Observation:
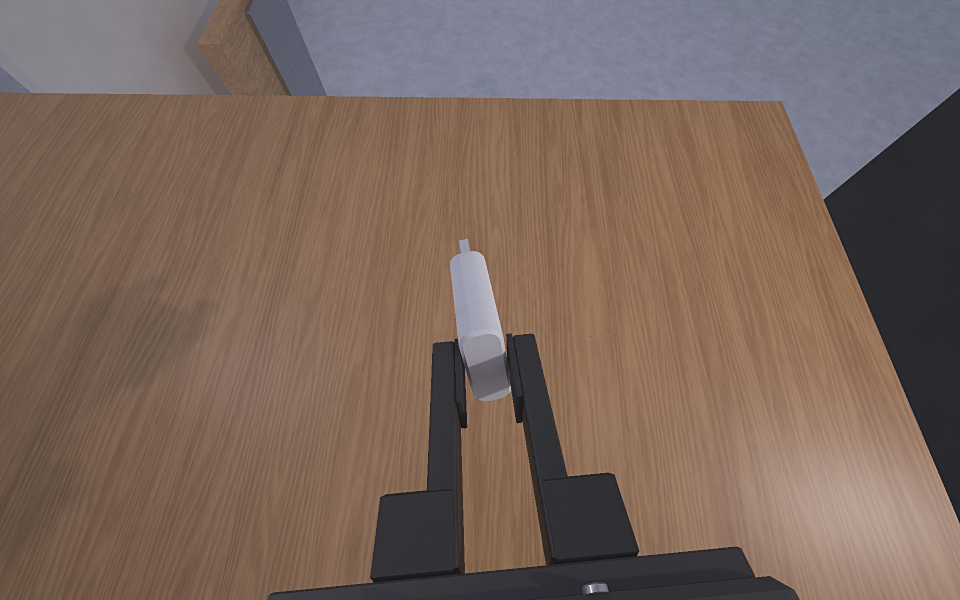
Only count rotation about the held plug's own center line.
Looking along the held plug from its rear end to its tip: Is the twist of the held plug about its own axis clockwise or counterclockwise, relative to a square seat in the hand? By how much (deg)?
Counterclockwise, 5.0°
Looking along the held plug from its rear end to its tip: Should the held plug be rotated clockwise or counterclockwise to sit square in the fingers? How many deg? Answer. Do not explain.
Clockwise, 5.0°
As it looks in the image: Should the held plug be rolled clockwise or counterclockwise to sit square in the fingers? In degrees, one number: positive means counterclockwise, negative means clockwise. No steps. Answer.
-5.0
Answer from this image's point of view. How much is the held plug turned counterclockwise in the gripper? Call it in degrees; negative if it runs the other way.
5.0
